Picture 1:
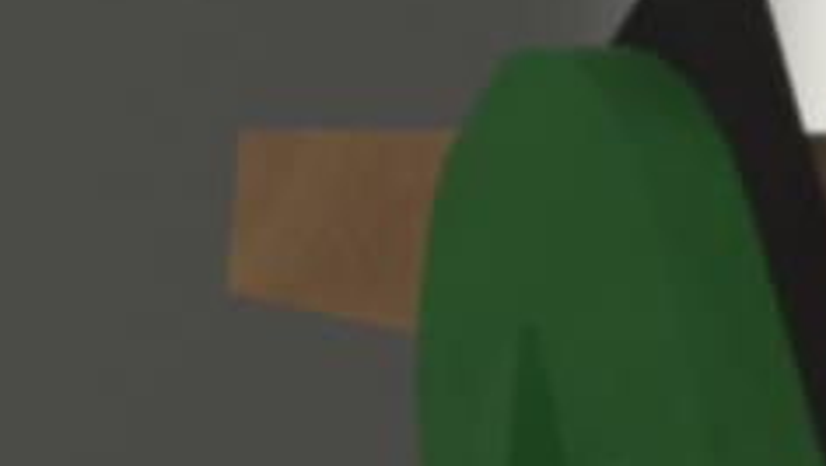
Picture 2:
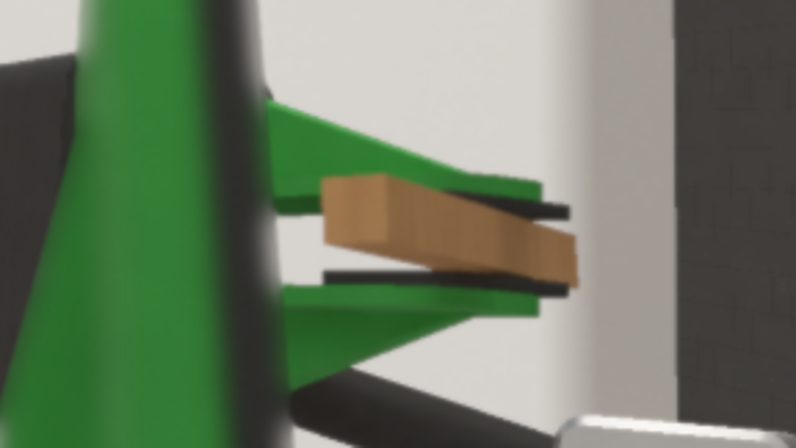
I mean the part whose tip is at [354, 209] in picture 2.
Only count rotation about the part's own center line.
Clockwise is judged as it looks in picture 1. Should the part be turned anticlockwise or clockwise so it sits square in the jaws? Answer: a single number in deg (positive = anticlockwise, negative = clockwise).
+5
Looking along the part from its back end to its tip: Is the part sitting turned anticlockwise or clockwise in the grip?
Clockwise
